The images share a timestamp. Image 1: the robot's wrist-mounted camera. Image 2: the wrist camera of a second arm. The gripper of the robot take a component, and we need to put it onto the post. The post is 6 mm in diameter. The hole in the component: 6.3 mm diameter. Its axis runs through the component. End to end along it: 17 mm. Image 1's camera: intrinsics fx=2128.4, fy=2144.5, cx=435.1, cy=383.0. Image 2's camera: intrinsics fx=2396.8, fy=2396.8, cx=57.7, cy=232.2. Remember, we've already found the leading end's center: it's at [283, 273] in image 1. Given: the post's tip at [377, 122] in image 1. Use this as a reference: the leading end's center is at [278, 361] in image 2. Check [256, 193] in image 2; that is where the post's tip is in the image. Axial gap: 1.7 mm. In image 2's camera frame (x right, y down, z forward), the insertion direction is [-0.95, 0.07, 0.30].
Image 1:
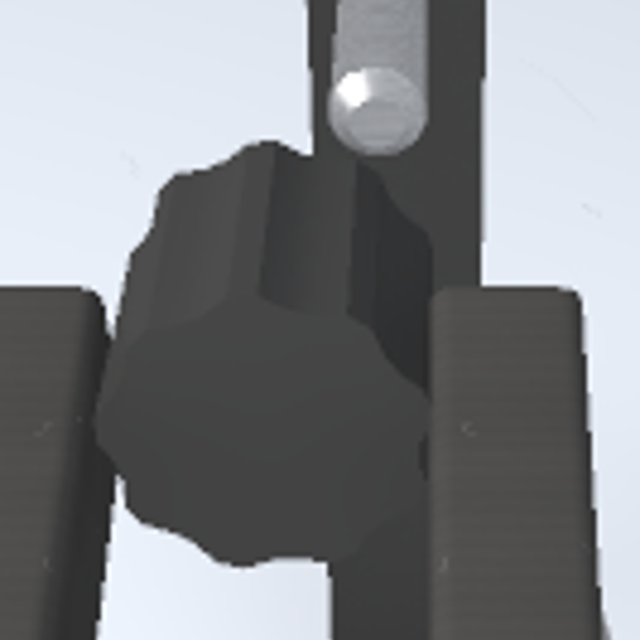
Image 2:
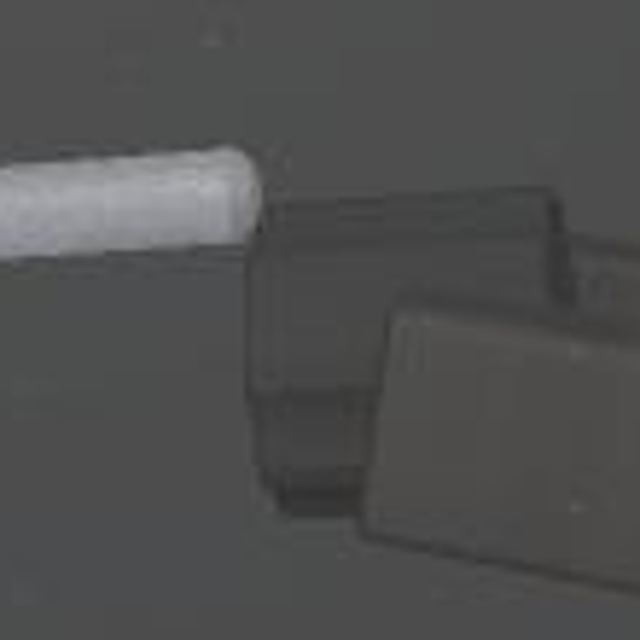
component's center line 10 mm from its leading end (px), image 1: [273, 364]
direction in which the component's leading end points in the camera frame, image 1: [0.00, -0.58, 0.81]
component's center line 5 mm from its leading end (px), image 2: [358, 357]
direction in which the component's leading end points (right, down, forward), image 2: [-0.95, 0.07, 0.30]
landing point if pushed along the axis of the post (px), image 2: [251, 362]
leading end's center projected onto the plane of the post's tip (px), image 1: [284, 259]
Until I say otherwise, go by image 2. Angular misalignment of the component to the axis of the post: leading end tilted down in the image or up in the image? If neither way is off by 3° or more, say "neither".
neither
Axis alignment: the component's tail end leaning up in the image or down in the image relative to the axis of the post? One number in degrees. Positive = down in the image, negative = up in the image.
0
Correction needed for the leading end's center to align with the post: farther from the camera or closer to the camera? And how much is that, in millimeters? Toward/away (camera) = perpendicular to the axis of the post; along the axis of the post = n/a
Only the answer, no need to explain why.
4.6 mm farther
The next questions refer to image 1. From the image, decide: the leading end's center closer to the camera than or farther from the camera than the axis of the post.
farther
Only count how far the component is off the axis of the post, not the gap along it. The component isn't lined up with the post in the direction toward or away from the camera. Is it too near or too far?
Too far
